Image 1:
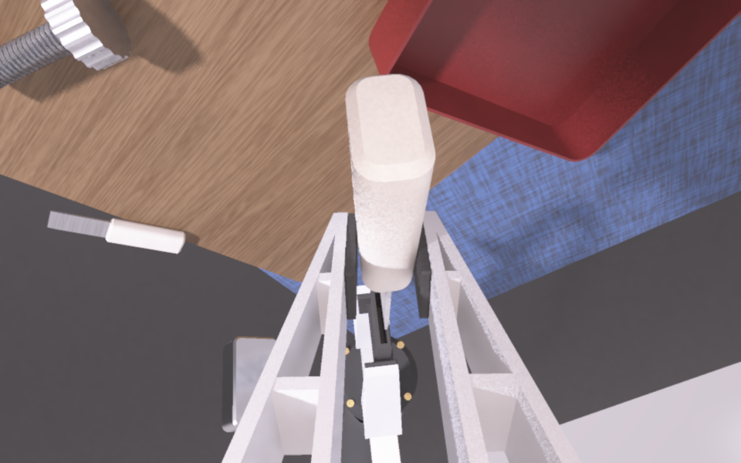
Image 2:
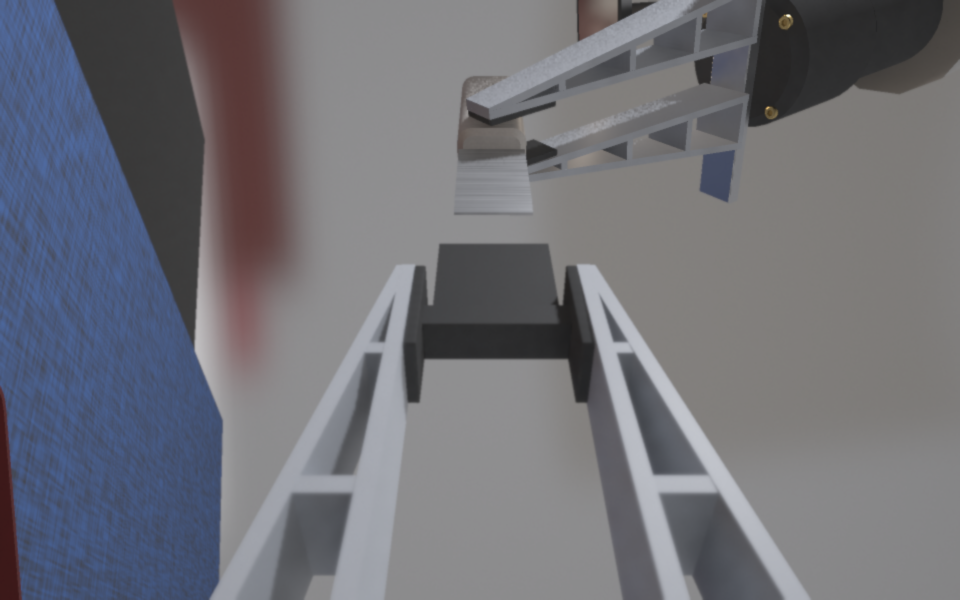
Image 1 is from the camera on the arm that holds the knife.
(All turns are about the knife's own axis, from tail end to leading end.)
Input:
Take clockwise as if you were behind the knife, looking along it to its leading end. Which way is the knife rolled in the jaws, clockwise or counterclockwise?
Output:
Counterclockwise
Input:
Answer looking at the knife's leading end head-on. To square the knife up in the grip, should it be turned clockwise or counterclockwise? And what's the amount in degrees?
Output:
Counterclockwise, 6°
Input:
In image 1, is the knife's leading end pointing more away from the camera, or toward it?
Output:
Away
